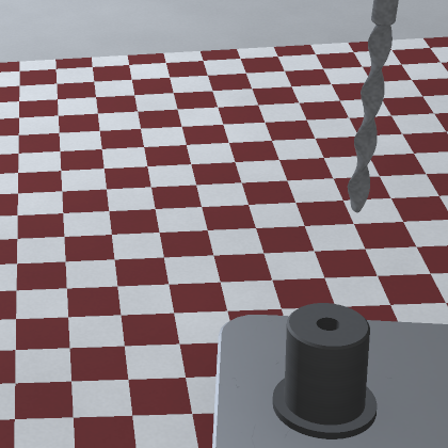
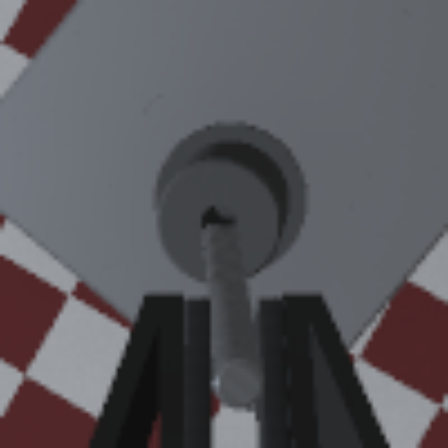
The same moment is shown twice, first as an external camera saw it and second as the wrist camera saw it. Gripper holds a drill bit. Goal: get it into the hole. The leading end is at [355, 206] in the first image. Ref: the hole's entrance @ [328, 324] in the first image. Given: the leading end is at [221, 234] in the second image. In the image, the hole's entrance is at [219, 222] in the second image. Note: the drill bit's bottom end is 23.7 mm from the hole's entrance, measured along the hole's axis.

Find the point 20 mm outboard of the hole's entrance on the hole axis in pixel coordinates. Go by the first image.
[333, 224]
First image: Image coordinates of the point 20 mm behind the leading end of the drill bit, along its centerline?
[371, 102]
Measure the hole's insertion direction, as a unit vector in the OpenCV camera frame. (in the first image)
[0.09, 0.90, 0.43]
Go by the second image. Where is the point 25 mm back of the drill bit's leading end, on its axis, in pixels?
[227, 283]
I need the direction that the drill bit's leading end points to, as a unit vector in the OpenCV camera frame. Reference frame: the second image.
[0.00, 0.01, 1.00]
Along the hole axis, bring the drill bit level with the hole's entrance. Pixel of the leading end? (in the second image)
[238, 198]
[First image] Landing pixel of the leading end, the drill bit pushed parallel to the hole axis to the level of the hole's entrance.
[348, 325]
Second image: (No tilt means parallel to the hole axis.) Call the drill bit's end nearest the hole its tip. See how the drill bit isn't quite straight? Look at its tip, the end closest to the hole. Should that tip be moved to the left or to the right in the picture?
Right
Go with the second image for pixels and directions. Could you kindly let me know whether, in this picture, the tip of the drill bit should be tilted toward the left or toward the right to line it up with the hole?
The tip should be tilted toward the right.
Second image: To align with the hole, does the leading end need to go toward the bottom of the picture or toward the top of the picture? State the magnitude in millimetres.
3 mm down
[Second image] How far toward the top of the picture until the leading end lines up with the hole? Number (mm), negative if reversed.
-3
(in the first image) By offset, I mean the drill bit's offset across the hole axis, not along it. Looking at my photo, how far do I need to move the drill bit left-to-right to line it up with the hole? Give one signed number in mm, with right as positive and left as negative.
-3 mm
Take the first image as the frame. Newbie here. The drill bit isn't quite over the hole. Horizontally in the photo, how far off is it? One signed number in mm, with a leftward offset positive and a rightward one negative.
-3 mm
